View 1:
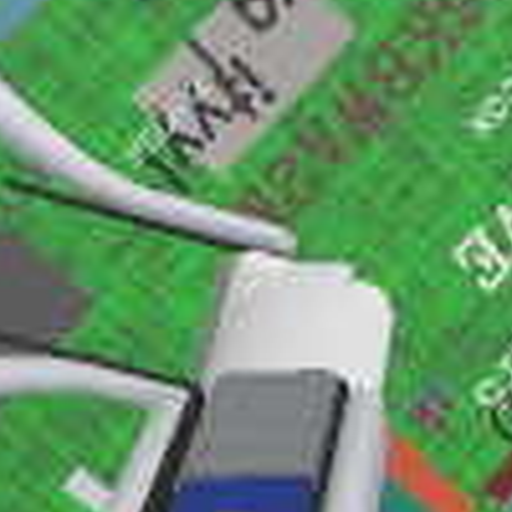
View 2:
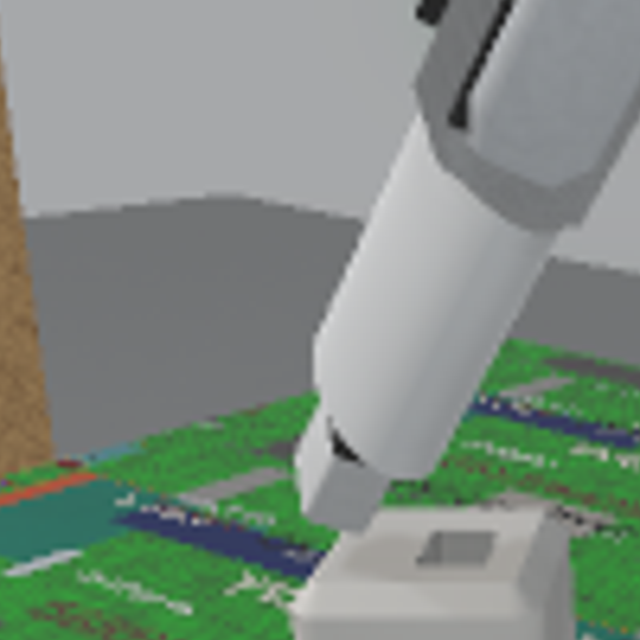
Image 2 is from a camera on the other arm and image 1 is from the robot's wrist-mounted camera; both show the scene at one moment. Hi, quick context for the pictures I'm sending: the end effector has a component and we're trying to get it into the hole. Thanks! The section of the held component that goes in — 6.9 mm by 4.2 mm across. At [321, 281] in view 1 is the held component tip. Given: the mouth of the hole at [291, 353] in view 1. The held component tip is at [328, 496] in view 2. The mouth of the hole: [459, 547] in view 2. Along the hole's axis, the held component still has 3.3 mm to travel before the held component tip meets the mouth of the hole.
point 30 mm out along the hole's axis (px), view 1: [353, 372]
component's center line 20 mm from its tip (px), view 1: [293, 380]
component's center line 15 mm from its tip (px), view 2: [421, 307]
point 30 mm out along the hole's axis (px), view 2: [409, 43]
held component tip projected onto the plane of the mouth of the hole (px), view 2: [335, 544]
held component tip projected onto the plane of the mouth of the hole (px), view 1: [315, 281]
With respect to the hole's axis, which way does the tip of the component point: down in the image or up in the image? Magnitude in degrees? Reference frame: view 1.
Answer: 27° up
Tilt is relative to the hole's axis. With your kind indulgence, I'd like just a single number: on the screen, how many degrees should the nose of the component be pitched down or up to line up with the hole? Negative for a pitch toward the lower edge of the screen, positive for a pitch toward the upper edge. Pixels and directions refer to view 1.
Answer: -27°
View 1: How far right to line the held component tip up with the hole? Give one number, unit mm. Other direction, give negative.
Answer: -3
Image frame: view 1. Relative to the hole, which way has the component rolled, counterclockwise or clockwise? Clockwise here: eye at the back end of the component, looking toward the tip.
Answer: counterclockwise
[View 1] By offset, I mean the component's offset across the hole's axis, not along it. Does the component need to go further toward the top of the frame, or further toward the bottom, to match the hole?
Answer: Further toward the bottom
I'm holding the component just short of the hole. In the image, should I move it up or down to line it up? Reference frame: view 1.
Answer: down
